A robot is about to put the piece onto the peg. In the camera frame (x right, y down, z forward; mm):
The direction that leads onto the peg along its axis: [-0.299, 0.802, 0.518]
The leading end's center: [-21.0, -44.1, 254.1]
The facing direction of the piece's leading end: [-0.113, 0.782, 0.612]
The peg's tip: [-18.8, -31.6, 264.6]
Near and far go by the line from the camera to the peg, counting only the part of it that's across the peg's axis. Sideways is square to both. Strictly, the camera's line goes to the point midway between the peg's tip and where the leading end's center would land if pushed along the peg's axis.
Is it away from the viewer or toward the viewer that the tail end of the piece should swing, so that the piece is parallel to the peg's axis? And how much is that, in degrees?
6° away
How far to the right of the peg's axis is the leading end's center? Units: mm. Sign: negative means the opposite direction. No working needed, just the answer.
-6.8
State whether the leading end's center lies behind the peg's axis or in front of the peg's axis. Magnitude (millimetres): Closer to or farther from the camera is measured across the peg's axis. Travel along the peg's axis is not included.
2.5 mm in front
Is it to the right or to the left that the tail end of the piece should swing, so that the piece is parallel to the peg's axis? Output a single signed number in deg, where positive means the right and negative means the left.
10
